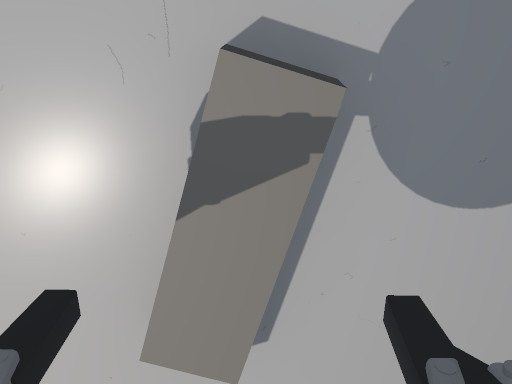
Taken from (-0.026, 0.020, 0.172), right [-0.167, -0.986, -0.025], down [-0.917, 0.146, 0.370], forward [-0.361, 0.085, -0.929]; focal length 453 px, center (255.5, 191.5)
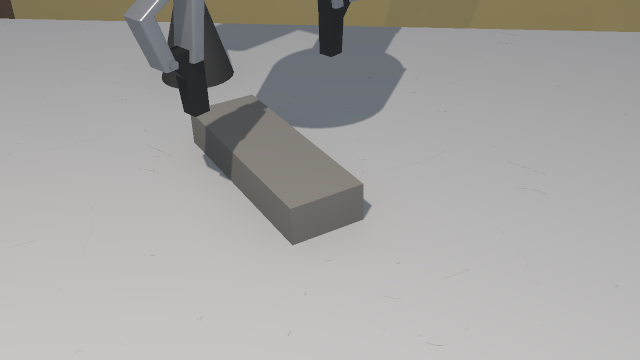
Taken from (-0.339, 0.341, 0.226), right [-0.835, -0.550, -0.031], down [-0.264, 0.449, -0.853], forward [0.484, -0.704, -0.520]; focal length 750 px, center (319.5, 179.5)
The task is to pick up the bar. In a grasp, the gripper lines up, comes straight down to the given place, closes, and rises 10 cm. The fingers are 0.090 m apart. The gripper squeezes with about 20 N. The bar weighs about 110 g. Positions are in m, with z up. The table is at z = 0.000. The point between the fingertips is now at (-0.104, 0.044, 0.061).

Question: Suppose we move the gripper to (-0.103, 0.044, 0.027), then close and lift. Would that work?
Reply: No.
